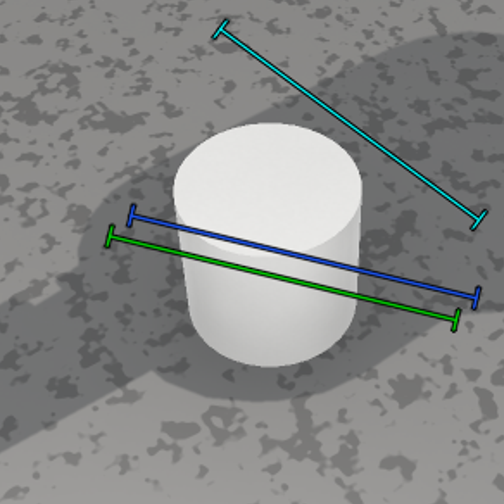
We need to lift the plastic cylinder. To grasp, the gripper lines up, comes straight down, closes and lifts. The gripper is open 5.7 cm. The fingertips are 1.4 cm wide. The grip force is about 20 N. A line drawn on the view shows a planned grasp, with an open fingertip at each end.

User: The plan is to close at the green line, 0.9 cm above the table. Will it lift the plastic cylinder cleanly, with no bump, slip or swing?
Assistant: Yes.
